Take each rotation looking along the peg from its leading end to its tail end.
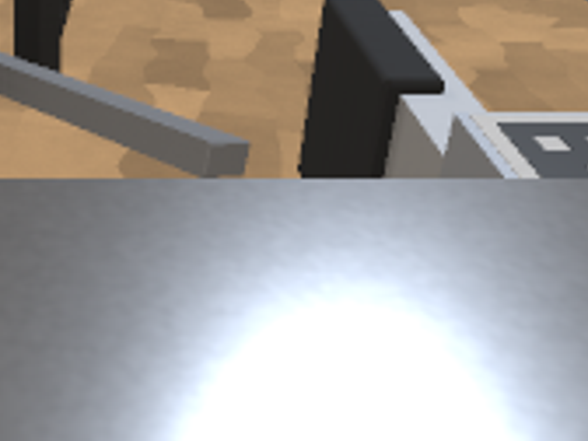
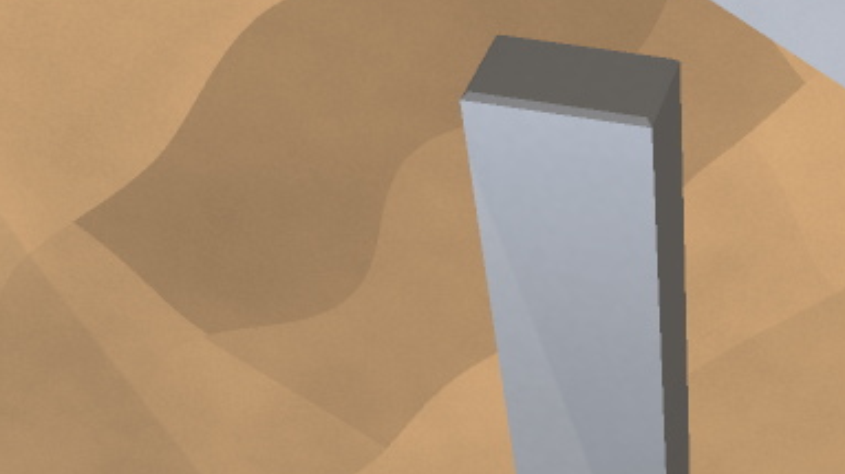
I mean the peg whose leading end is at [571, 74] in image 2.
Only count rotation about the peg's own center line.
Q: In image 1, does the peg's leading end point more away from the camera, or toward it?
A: toward
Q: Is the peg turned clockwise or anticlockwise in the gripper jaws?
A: clockwise
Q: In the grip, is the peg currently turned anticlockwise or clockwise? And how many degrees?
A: clockwise, 13°
